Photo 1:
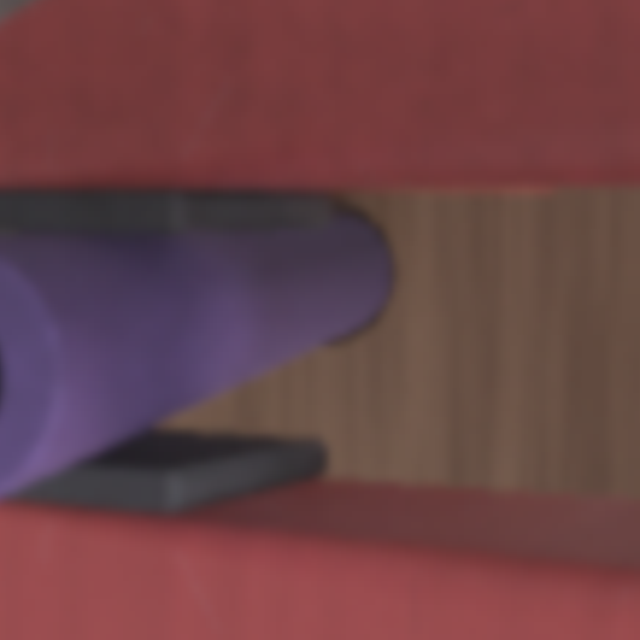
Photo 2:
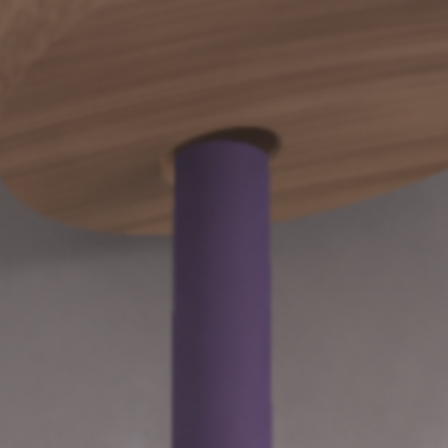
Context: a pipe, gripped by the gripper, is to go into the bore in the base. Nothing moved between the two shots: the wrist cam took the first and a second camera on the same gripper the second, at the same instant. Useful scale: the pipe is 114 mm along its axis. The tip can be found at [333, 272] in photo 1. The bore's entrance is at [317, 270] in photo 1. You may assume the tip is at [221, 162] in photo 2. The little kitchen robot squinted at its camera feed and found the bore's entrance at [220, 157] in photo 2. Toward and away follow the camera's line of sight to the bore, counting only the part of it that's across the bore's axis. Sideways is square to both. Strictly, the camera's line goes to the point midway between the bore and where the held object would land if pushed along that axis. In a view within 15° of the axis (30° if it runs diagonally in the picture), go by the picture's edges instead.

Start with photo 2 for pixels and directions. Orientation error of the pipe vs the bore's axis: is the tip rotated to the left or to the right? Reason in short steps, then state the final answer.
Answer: Tip at [221, 162]
20 mm back along its center line: [221, 333]
If it were straight, that would be at [267, 329]
The difference has a component of 45.4 px to the left
At about 9.55 px/mm, that's 45.4 / 9.55 = 4.8 mm
Its tail end leans asin(4.8 / 20) = 14° that way, so its tip points to the right
Answer: right
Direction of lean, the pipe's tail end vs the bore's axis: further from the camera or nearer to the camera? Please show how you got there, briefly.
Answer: If it were straight, the pipe would be seen about 66° from end-on
It's seen about 65° from end-on
Its tail end leans 66 - 65 = 1° nearer to the camera, so its tip points further from the camera
Answer: nearer
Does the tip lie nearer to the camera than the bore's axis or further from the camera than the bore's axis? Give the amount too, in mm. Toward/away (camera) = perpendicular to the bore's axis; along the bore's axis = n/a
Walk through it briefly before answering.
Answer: Photo 2: tip at [221, 162], bore at [220, 157]
Photo 1: tip at [333, 272], bore at [317, 270]
Let g be the gap along the axis, d the offset away from photo 2's camera, and s the offset to the right in photo 2
s ≈ 0.0 mm
In photo 2 it looks 0.5 mm out along the axis: 0.91 g + 0.42 d = 0.5
In photo 1 it looks 1.4 mm across the axis (right is positive): -0.82 d + 0.57 s = 1.4
Solving: g = 1.3 mm, d = -1.7 mm
Answer: 1.7 mm nearer
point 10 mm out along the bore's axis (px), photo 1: [300, 302]
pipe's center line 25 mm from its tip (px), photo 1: [291, 284]
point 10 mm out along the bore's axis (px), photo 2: [242, 236]
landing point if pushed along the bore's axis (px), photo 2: [218, 151]
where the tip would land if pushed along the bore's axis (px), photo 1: [336, 268]
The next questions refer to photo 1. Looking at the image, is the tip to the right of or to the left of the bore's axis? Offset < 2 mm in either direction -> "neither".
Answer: neither
